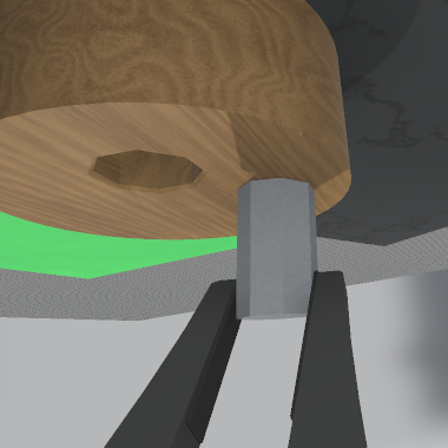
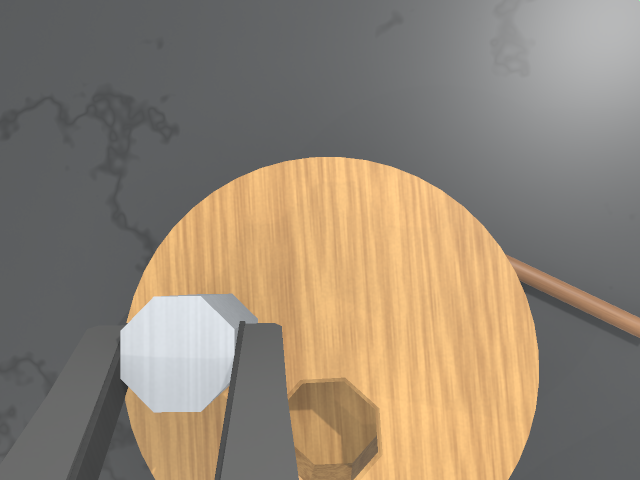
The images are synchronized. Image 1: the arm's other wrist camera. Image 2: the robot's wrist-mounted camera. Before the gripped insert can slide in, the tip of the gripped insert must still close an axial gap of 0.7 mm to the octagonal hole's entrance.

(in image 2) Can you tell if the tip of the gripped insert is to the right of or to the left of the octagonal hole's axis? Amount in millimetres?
left, 26 mm

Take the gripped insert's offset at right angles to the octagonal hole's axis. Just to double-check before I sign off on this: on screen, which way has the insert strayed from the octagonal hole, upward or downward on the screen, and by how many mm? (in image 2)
Upward, 22 mm

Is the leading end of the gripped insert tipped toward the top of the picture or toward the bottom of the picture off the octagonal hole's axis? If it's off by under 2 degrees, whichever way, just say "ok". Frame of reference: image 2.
ok

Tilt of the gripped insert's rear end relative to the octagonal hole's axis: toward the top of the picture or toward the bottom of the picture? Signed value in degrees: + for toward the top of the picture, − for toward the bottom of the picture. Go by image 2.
1

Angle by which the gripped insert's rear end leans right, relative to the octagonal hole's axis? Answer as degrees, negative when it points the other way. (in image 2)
3

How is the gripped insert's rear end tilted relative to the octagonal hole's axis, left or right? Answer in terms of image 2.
right
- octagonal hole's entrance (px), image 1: (149, 174)
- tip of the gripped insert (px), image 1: (277, 191)
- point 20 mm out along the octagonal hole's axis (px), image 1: (147, 251)
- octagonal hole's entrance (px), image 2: (326, 434)
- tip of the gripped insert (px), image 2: (214, 337)
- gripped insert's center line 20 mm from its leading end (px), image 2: (196, 345)
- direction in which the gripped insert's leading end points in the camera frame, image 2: [0.03, 0.07, 1.00]
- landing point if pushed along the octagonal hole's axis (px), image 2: (215, 337)
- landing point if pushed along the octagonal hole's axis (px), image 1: (277, 188)

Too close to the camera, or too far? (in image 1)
Too far.

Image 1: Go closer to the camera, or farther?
Closer.
